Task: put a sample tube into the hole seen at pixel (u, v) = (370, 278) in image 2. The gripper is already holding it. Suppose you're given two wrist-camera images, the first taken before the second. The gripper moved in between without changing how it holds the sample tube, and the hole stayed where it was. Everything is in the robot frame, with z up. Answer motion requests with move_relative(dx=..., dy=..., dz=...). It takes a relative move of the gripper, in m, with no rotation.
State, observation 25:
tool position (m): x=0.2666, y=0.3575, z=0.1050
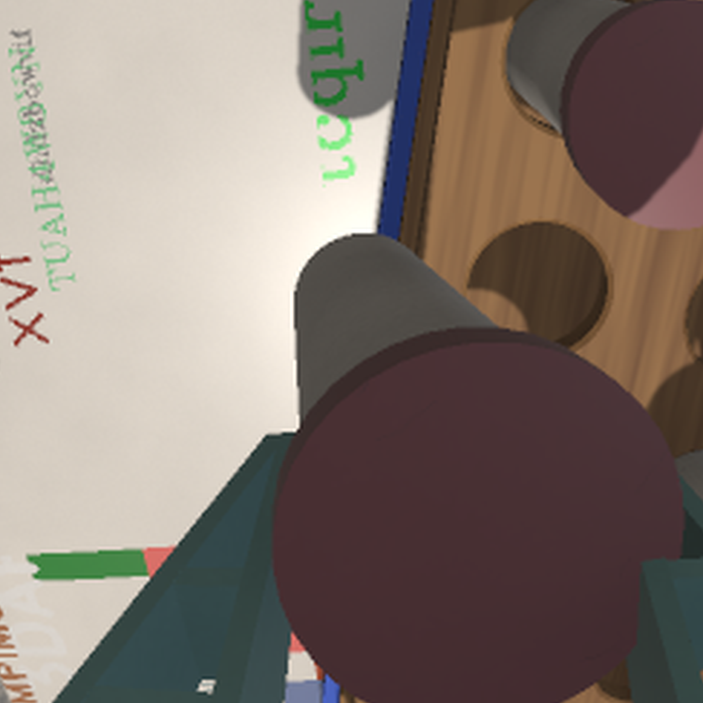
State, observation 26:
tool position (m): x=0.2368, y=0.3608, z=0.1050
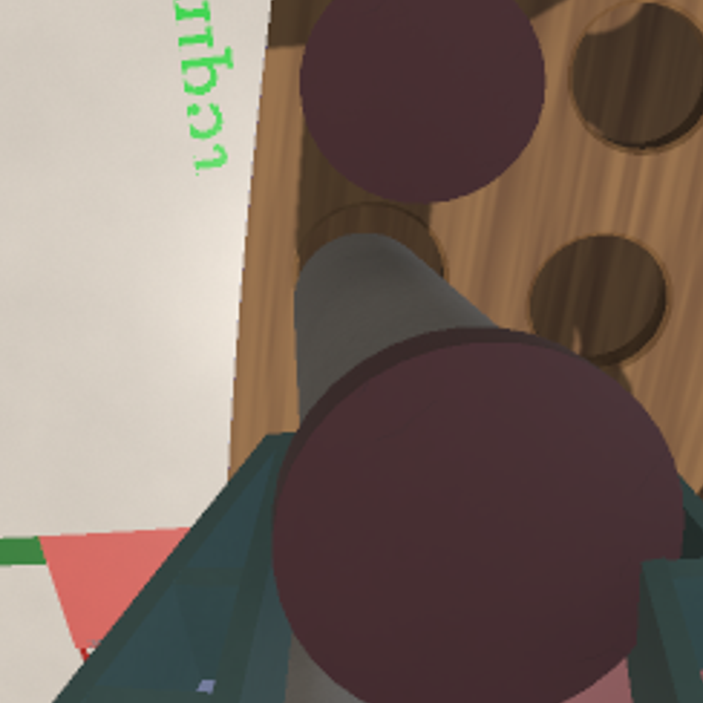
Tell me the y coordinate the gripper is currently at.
0.3608 m

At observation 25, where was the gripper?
x=0.2666, y=0.3575, z=0.1050

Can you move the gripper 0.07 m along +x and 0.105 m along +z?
move_relative(dx=0.0700, dy=0.0000, dz=0.1050)
